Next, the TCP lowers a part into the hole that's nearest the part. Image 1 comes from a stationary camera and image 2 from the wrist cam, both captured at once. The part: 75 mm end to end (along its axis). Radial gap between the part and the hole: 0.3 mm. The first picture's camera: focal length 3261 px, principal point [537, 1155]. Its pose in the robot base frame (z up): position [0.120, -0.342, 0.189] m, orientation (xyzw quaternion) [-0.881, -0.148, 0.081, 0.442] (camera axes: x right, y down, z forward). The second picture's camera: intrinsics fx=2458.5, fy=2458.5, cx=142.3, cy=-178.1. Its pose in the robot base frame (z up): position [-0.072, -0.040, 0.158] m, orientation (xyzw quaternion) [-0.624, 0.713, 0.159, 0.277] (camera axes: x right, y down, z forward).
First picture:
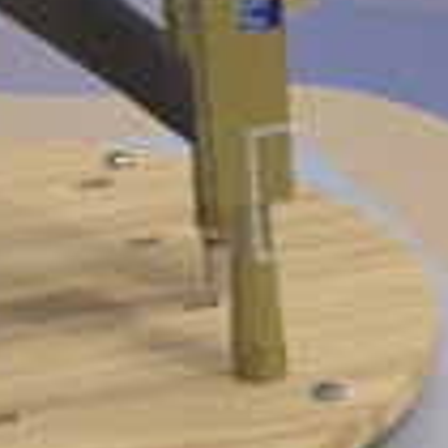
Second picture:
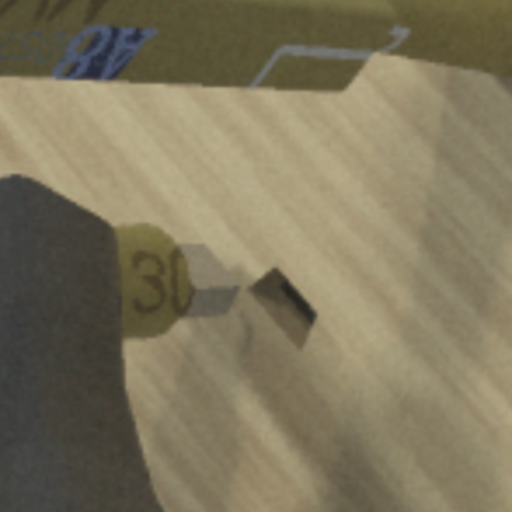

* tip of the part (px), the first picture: [224, 279]
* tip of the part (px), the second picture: [215, 276]
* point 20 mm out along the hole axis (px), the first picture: [189, 165]
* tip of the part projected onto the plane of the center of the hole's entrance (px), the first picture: [226, 297]
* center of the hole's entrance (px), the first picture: [199, 305]
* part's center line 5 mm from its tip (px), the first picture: [222, 244]
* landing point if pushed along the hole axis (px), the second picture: [236, 275]

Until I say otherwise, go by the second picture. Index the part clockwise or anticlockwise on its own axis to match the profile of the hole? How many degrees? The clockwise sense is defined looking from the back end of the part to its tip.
0°
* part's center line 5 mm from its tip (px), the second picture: [171, 279]
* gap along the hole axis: 2.6 mm
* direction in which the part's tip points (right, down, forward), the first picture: [0.01, 0.82, 0.57]
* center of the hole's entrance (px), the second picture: [285, 304]

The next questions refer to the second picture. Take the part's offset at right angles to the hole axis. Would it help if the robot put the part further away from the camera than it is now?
No

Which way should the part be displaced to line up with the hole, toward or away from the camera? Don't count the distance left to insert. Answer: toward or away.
toward
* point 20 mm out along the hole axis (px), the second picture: [111, 316]

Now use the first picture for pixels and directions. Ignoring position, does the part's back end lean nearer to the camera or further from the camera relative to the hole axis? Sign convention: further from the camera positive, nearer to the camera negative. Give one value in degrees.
+2
